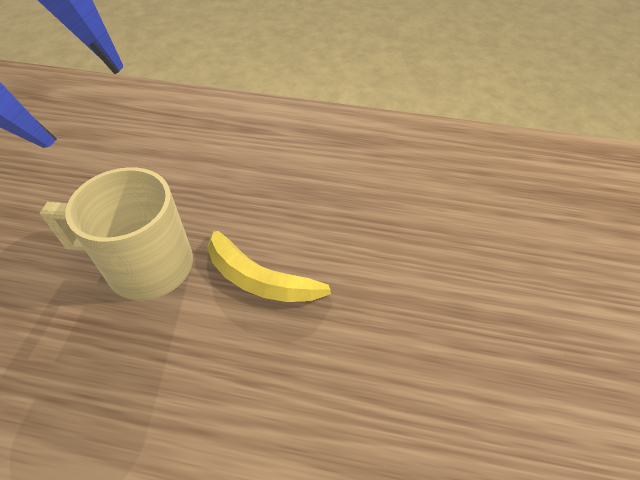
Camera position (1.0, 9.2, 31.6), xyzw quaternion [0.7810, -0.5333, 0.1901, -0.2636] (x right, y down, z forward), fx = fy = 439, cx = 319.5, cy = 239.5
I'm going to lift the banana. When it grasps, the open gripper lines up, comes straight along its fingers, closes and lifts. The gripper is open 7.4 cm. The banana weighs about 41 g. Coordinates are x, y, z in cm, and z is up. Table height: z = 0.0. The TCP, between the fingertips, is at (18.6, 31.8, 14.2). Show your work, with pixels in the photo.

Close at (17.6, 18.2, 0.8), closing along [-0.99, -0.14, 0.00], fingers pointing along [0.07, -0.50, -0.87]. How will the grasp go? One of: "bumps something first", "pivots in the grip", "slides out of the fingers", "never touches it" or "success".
Open fingertips: (269, 331) and (294, 254)
Their height above the table: 0.8 cm
Way in: clear.
The fingers overlap it by 1.9 cm from their tips.
Width at the pads: 2.4 cm
Once gripped, the pads press on it head-on.
Weight: about 41 g
Center of mass: (256, 272)
The pads can hold that.
Answer: success
